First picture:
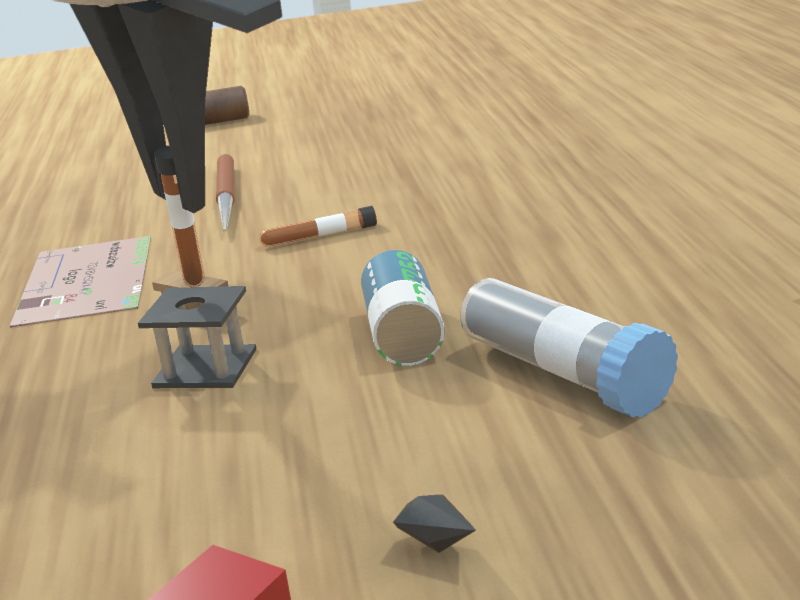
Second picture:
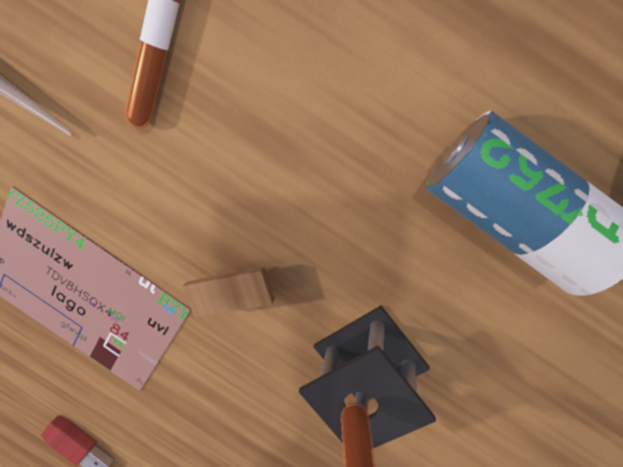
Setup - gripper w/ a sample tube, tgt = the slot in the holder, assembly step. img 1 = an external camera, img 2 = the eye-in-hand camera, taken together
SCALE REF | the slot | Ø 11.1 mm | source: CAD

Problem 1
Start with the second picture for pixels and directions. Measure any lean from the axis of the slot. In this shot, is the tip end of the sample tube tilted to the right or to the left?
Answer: It's tilted to the left.

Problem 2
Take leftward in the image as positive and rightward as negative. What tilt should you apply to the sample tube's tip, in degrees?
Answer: -10.6°

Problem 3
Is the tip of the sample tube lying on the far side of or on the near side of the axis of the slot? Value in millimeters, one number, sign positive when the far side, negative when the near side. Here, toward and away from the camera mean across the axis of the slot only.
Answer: -4.3

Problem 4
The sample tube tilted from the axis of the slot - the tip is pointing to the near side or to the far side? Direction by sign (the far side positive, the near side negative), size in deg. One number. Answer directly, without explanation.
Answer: -4.9

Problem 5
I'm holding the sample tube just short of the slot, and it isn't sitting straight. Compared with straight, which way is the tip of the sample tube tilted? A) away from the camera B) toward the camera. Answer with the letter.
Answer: B
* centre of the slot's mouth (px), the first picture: (190, 303)
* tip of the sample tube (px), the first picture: (195, 285)
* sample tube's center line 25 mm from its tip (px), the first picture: (183, 228)
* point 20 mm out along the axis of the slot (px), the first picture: (180, 253)
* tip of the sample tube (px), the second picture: (353, 406)
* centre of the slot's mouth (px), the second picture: (360, 406)
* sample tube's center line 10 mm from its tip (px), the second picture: (356, 435)
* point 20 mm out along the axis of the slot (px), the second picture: (354, 460)
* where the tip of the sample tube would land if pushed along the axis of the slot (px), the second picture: (355, 394)
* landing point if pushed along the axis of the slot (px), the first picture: (197, 297)

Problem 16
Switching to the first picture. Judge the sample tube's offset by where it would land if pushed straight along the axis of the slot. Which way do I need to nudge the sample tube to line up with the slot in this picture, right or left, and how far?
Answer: Left, 3.1 mm

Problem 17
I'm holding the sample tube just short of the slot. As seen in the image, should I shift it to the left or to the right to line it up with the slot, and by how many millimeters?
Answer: To the left, 3.1 mm
